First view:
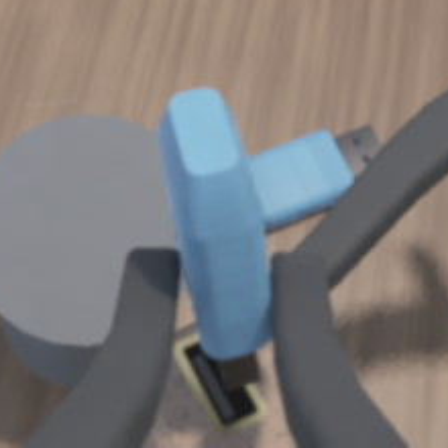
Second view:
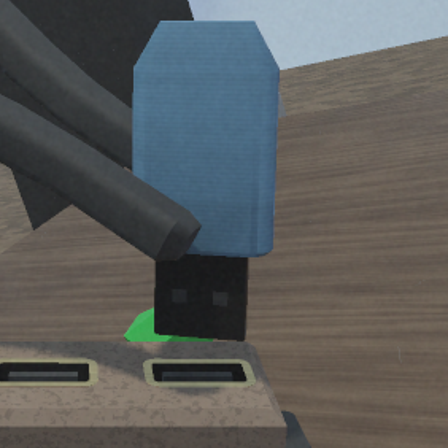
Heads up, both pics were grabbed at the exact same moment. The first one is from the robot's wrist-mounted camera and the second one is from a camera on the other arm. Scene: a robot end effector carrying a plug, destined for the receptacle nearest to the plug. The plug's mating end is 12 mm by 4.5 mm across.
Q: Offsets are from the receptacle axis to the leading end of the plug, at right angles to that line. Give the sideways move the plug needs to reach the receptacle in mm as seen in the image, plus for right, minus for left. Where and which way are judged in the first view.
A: -1.4 mm

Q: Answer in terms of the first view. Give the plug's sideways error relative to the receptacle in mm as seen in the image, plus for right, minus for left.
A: +1.4 mm

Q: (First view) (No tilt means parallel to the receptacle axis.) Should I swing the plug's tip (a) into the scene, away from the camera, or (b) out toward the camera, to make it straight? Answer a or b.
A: b

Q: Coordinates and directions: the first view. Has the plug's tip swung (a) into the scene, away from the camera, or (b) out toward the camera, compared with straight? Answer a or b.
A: a

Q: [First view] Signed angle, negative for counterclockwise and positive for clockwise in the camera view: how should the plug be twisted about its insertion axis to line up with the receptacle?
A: -13°

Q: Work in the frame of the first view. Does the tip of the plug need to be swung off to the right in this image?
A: No.

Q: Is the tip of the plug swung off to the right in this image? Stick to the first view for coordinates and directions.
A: Yes.

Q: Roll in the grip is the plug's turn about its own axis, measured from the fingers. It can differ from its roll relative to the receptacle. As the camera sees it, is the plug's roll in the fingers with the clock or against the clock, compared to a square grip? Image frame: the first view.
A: against the clock

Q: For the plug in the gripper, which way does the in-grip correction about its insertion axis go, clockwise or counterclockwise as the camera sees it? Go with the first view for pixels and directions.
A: clockwise

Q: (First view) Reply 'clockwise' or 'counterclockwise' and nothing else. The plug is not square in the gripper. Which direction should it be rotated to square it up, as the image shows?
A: clockwise
